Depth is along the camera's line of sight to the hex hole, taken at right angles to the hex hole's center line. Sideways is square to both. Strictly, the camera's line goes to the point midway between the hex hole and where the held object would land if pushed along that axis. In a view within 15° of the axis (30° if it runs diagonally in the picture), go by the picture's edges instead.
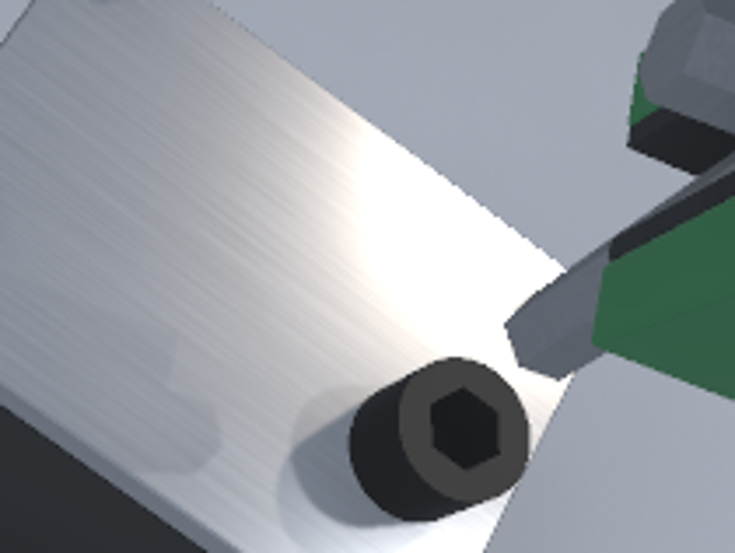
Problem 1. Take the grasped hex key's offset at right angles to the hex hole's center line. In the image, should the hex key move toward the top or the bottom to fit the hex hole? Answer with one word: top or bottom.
bottom
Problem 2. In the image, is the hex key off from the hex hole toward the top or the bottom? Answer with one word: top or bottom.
top
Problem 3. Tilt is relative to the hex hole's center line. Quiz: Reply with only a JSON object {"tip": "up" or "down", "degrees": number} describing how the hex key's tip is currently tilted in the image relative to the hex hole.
{"tip": "down", "degrees": 4}
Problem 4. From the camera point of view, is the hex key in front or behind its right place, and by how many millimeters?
In front, 3 mm
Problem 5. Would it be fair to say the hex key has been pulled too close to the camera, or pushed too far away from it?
pulled
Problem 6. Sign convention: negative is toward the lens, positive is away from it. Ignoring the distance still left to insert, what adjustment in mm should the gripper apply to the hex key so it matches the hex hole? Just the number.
3
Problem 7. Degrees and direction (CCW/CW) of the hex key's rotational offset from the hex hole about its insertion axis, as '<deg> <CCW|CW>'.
17 CCW
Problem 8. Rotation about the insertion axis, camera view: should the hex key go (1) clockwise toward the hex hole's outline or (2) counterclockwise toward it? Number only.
1
